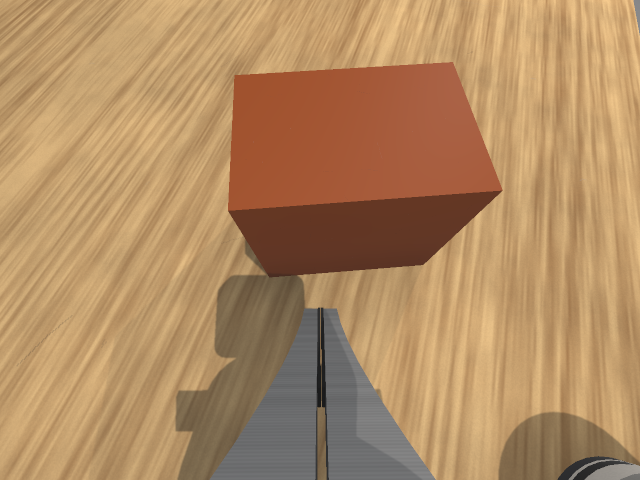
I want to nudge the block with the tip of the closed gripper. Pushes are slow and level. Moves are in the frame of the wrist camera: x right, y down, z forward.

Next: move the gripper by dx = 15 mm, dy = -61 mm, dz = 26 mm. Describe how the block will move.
It slides along with almost no turn.

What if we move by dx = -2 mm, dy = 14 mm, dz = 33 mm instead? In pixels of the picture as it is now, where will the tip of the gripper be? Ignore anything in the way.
(315, 326)

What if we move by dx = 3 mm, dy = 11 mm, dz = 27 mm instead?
(326, 324)

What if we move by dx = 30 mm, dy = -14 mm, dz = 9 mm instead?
(396, 274)

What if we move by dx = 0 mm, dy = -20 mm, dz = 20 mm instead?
(320, 258)

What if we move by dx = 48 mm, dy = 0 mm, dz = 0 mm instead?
(451, 315)

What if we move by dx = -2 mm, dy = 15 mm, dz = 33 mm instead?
(316, 329)
